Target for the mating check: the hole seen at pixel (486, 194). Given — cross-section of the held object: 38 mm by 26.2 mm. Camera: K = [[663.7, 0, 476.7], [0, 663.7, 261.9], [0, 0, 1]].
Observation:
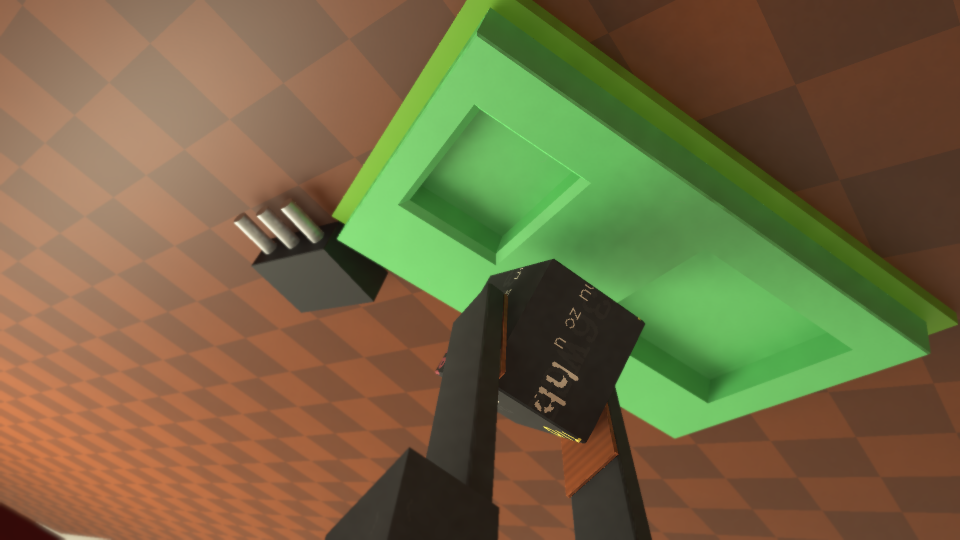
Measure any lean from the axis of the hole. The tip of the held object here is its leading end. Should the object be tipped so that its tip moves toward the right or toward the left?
Its tip should move toward the left.

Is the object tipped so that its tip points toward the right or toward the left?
Its tip points toward the right.

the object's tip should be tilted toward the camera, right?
no

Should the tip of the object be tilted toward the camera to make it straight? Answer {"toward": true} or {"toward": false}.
{"toward": false}

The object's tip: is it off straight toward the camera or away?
Toward, by 21°.

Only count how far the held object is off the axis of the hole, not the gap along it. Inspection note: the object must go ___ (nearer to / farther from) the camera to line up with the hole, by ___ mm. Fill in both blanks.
Nearer to, 8 mm

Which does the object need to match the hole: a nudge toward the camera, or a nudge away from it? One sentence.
It needs a nudge toward the camera.

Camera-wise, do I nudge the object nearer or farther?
nearer

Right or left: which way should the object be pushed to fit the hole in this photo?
It should be pushed to the left.

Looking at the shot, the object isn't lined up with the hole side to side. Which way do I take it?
Left

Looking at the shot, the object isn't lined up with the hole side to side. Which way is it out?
Right
